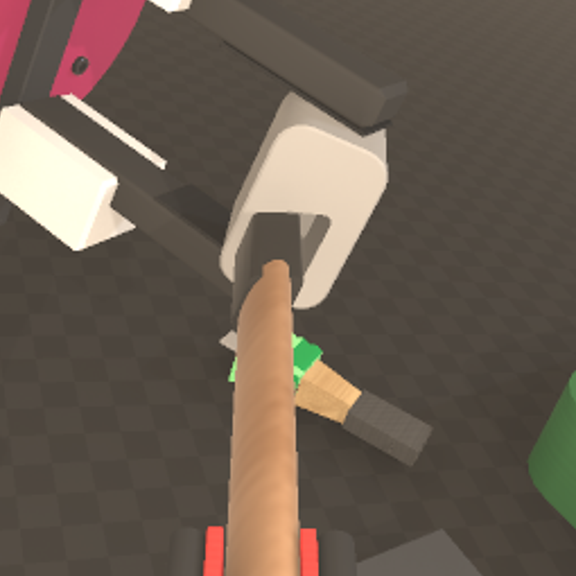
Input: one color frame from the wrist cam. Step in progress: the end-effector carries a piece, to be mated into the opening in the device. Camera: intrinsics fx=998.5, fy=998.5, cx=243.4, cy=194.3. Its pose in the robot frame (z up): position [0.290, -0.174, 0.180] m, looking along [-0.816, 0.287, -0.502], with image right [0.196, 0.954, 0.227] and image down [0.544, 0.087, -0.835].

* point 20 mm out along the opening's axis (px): [285, 300]
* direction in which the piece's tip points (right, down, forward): [0.02, -0.46, 0.89]
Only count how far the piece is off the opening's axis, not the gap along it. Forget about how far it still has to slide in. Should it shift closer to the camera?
No
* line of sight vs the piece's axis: 30 degrees
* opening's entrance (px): [292, 244]
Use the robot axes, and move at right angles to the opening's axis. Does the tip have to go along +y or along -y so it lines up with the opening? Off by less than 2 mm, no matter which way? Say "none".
+y
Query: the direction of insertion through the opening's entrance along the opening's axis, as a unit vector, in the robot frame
[-0.94, 0.32, -0.06]
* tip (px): [264, 240]
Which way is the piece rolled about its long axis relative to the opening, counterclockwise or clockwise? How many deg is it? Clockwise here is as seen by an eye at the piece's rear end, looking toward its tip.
counterclockwise, 2 degrees
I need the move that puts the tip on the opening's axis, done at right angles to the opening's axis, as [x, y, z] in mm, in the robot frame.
[1.9, 5.2, -1.8]
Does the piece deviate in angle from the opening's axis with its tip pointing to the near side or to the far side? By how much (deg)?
near side, 1 degree
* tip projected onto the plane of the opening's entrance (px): [267, 228]
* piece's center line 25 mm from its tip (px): [263, 318]
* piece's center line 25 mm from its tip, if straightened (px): [250, 314]
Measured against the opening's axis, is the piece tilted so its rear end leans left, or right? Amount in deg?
right, 5 degrees
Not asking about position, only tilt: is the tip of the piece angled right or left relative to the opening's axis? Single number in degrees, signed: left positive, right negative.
5
